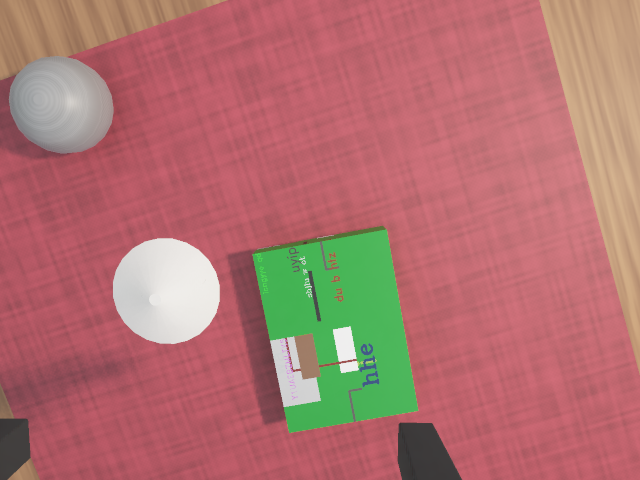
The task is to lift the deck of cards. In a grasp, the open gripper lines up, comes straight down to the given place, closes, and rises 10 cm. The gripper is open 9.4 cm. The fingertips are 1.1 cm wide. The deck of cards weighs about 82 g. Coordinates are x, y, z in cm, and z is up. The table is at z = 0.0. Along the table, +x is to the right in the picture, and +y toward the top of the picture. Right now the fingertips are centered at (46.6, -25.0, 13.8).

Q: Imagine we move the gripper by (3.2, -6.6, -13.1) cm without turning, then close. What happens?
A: The fingers miss it, and close on air.

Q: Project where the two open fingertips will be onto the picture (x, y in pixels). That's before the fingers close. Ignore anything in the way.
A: (241, 435) and (426, 437)

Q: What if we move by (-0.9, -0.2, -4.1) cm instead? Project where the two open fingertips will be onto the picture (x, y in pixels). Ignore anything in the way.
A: (71, 383) and (353, 386)

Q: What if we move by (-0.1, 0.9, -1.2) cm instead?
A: (48, 386) and (389, 389)

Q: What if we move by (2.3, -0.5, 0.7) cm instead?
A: (107, 472) and (497, 476)

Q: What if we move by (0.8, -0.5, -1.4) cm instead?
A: (85, 430) and (419, 434)

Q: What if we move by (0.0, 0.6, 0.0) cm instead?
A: (27, 416) and (398, 420)

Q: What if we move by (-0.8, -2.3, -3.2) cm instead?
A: (65, 457) and (359, 461)
